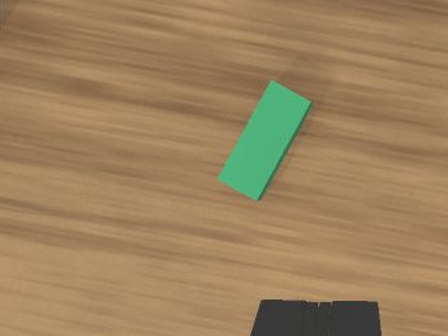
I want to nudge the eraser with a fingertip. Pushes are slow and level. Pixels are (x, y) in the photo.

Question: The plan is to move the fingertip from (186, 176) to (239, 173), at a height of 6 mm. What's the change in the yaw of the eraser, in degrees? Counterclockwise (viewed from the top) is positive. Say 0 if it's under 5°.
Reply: 28
